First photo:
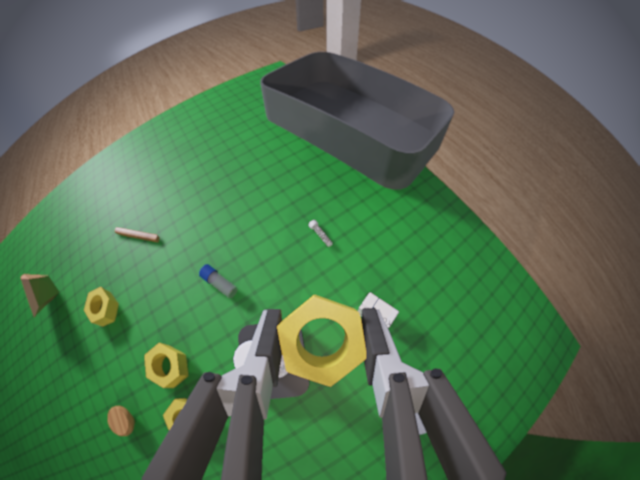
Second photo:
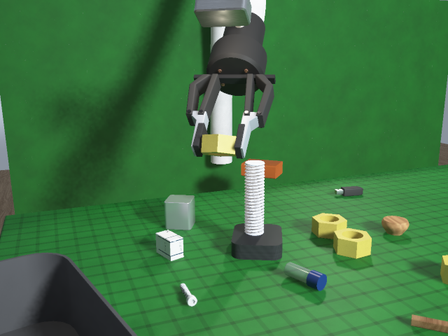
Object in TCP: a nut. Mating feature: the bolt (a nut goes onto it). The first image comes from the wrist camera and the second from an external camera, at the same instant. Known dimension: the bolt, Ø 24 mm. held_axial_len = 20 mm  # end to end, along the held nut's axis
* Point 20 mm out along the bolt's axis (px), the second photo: [254, 145]

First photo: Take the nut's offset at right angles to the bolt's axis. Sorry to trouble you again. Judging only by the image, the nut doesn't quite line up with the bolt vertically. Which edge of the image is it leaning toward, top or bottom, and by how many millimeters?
Top, 14.6 mm

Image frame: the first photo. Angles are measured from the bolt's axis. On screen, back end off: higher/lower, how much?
Lower, 18.3°

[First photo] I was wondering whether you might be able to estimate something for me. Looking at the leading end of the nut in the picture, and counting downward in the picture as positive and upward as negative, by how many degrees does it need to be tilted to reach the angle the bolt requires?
+18.3°
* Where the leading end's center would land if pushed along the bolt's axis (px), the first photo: [321, 337]
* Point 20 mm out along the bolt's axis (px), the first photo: [243, 358]
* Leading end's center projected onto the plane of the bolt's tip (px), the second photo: [218, 163]
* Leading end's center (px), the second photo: [218, 154]
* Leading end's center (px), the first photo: [321, 335]
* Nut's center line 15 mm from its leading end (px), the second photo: [219, 141]
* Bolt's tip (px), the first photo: [253, 360]
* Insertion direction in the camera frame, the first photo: [0.01, 0.46, 0.89]
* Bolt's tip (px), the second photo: [254, 162]
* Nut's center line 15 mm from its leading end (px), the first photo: [322, 340]

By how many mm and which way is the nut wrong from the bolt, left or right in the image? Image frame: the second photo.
41.6 mm left

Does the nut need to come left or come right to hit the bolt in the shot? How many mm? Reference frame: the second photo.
Right, 41.6 mm

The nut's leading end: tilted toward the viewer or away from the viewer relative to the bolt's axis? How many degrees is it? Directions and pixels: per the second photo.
18.0° toward
